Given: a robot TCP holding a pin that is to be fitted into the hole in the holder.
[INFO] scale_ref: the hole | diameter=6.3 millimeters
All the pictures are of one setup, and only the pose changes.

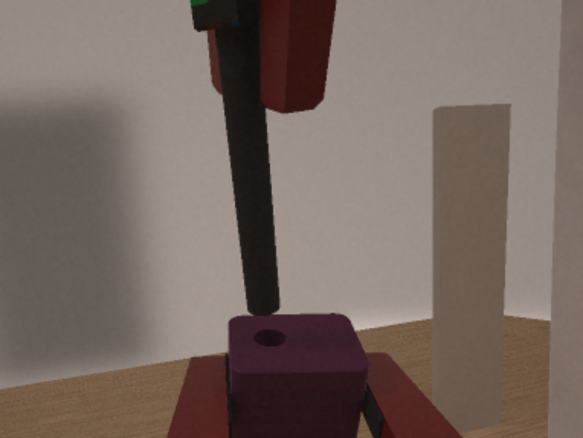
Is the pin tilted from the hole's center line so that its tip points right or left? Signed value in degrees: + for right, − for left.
7
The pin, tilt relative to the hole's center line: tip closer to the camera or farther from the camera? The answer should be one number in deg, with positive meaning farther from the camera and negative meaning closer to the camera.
3
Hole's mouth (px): (269, 337)
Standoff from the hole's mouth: 7.2 mm

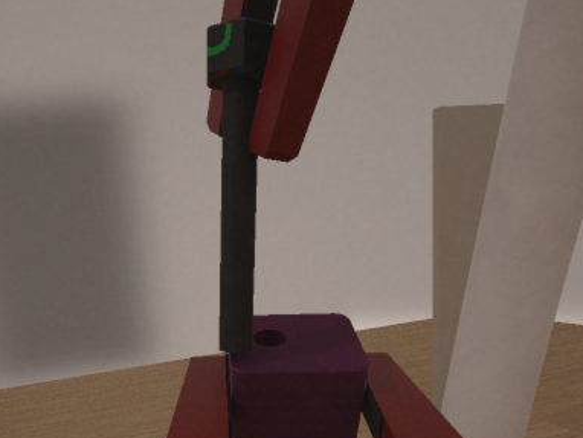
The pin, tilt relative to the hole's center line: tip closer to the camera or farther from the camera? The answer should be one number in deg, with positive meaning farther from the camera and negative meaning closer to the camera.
-22
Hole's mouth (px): (269, 337)
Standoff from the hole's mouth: 1.6 mm
